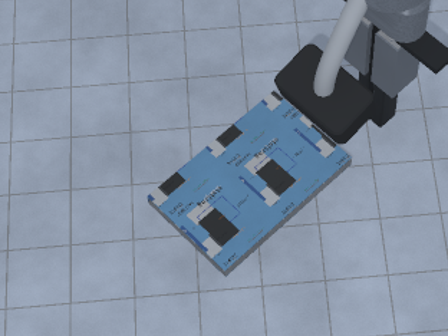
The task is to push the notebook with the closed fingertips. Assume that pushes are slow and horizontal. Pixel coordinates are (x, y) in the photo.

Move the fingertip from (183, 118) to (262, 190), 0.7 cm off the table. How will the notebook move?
It slides along with almost no turn.
